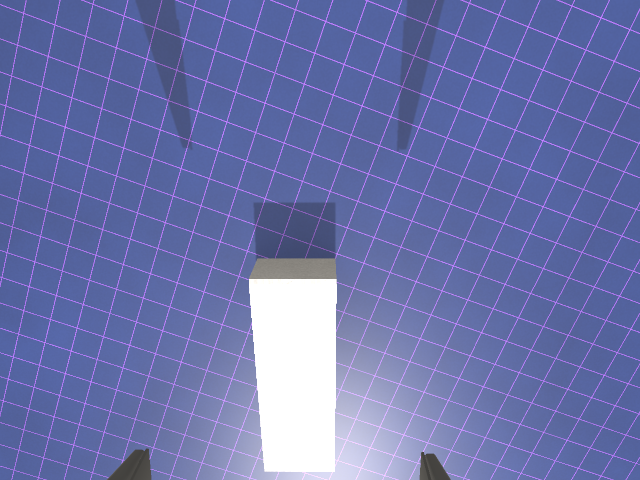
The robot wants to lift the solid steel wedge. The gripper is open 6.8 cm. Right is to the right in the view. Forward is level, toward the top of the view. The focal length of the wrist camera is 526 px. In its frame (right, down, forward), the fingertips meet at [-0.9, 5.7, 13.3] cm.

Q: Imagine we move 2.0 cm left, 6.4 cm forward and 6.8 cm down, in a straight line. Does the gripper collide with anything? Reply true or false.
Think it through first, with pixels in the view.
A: Path of the gripper's tip: [284, 466] to [240, 174]
Height above the table: 7.9 cm to 1.0 cm
Nothing is in the way.
Answer: false

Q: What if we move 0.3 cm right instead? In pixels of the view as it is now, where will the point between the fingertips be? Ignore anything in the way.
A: [297, 466]
